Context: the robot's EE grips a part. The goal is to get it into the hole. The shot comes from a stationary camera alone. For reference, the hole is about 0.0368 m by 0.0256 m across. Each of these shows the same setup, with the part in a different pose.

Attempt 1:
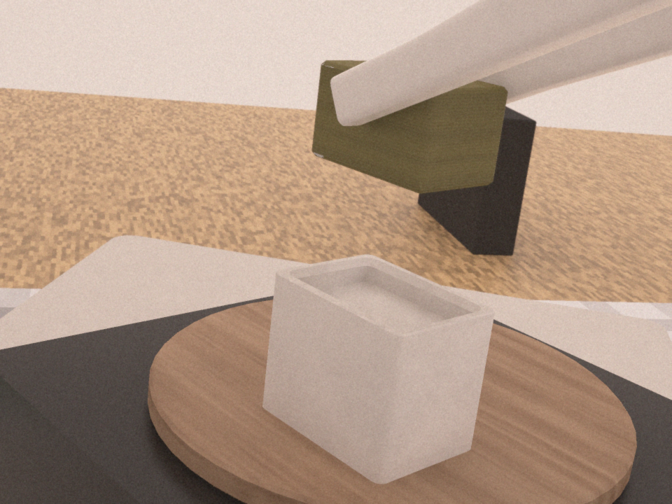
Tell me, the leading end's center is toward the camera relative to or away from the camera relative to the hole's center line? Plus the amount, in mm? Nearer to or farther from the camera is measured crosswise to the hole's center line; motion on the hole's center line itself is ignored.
0.0 mm
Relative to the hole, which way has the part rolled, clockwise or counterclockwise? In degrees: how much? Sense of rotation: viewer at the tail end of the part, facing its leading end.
0°
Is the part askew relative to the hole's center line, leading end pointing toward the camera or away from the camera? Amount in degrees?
0°
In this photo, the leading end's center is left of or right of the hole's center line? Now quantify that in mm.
0.0 mm
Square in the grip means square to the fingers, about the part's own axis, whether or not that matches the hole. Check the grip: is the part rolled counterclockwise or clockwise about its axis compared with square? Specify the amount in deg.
0°
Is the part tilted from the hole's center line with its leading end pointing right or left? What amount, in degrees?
0°
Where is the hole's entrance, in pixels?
[383, 289]

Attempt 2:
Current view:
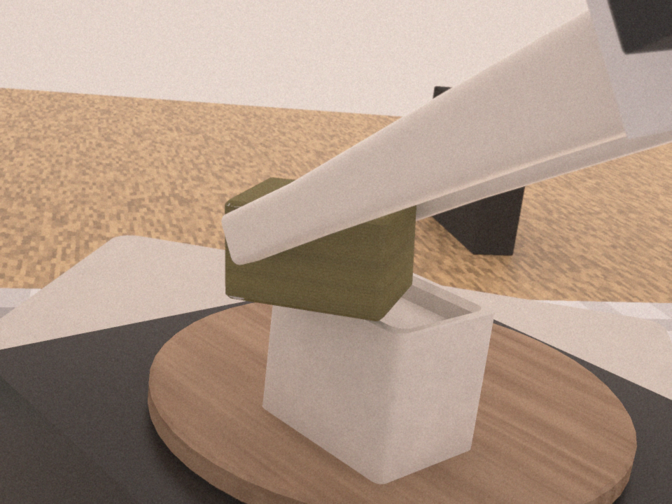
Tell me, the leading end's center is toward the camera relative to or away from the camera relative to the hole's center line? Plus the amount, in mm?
Toward, 15.3 mm
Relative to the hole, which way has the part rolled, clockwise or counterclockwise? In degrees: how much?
Counterclockwise, 29°
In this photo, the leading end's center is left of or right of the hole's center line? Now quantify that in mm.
Left, 14.2 mm
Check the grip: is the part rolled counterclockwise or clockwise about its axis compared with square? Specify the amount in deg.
Counterclockwise, 29°
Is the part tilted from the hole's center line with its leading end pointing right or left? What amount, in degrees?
Right, 5°
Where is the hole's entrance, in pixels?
[383, 289]

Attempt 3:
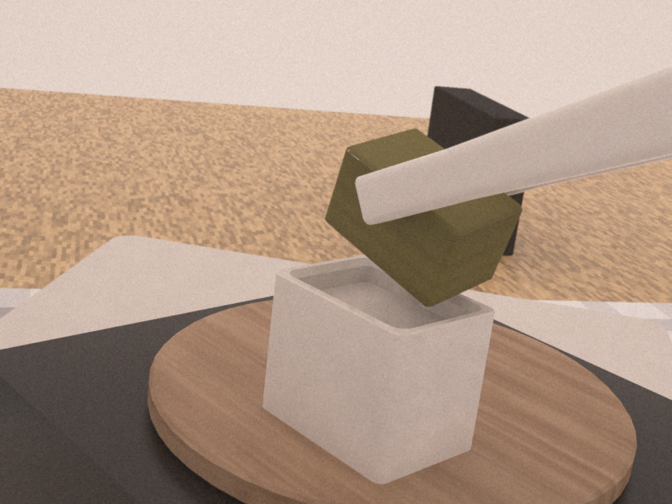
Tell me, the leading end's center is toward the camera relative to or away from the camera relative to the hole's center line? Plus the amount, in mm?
Away, 5.5 mm
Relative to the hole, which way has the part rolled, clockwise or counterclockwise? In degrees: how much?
Counterclockwise, 5°
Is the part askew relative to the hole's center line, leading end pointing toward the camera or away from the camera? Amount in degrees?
Away, 17°
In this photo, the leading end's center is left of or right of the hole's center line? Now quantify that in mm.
Right, 4.2 mm
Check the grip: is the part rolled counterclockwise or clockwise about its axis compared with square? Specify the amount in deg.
Counterclockwise, 1°
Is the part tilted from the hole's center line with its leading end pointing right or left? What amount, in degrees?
Left, 10°
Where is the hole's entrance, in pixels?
[383, 289]

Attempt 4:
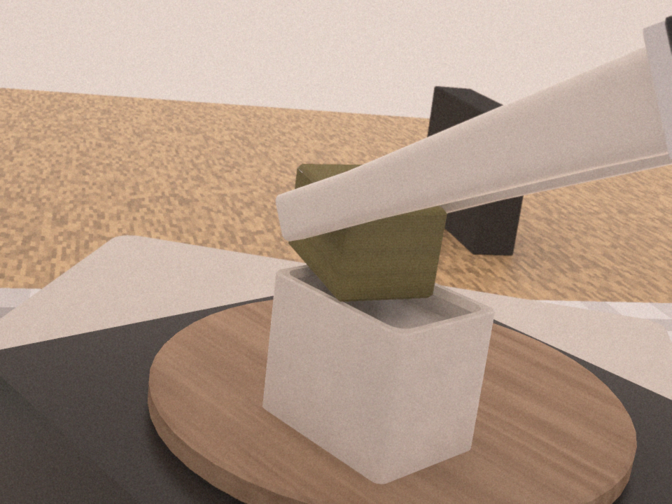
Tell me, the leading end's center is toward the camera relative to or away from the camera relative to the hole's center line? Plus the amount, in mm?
Away, 8.0 mm
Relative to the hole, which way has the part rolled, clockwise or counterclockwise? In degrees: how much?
Clockwise, 20°
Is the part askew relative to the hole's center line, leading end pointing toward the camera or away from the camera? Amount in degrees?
Away, 3°
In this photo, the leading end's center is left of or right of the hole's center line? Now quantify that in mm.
Left, 6.9 mm
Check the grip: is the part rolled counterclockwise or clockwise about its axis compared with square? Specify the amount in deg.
Clockwise, 20°
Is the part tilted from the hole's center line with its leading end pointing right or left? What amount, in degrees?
Left, 1°
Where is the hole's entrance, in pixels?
[383, 289]

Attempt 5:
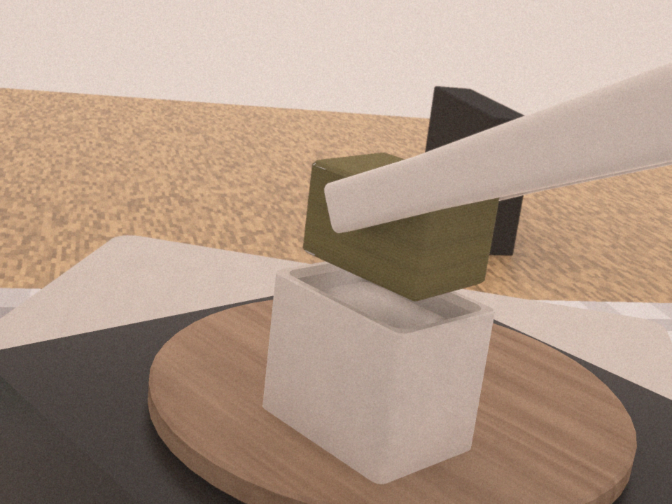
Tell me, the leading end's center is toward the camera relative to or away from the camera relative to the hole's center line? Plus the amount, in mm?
Toward, 6.5 mm
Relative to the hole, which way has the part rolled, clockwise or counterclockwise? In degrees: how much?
Counterclockwise, 3°
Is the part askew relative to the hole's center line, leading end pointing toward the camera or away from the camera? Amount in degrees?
Away, 1°
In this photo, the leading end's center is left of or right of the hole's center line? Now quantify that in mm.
Right, 1.2 mm
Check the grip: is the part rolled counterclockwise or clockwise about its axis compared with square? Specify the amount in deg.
0°
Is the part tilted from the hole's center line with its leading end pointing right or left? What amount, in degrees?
0°
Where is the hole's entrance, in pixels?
[383, 289]

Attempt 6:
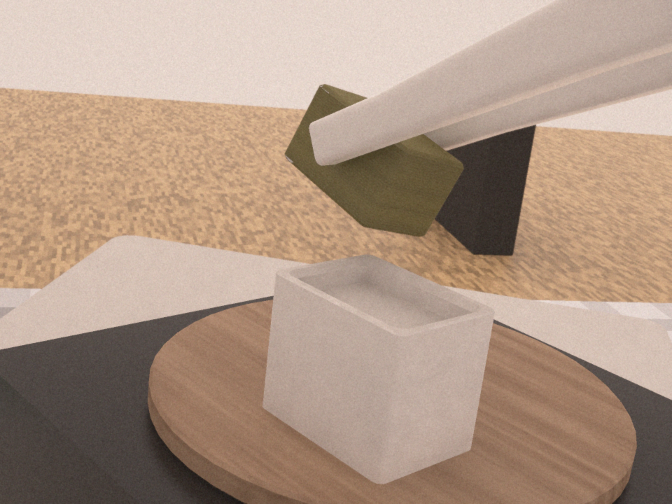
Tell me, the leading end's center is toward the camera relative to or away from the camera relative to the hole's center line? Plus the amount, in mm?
Away, 27.0 mm
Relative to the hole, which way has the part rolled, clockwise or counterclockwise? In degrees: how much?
0°
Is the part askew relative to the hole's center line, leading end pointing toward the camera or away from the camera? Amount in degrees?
Away, 1°
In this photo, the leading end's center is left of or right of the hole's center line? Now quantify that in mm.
Left, 10.6 mm
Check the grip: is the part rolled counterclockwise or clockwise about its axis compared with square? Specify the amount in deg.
Clockwise, 2°
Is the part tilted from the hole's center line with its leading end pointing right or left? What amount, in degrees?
Left, 21°
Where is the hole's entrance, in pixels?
[383, 289]

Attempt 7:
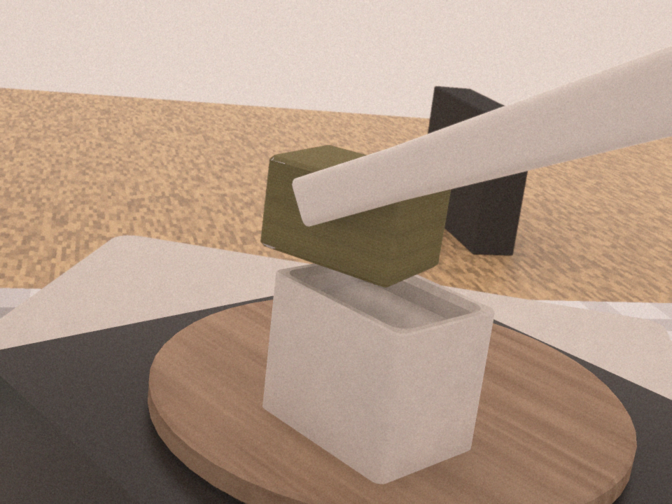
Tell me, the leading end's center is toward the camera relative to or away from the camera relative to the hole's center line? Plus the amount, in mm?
Away, 0.8 mm
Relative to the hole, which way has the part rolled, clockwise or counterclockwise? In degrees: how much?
Counterclockwise, 15°
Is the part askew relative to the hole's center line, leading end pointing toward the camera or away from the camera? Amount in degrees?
0°
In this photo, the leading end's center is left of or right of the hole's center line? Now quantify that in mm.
Left, 9.1 mm
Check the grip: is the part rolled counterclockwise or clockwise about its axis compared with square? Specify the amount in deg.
0°
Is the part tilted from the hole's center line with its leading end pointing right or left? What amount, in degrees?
Left, 1°
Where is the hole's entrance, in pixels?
[383, 289]
